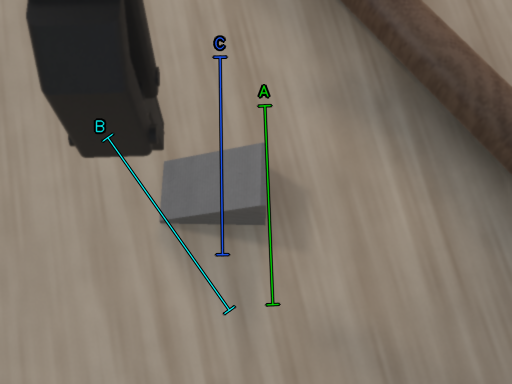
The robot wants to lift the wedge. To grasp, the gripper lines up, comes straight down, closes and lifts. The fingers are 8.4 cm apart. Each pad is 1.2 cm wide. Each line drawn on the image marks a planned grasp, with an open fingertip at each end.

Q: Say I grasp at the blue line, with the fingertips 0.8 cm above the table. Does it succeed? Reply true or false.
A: true

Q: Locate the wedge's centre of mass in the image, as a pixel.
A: (226, 187)
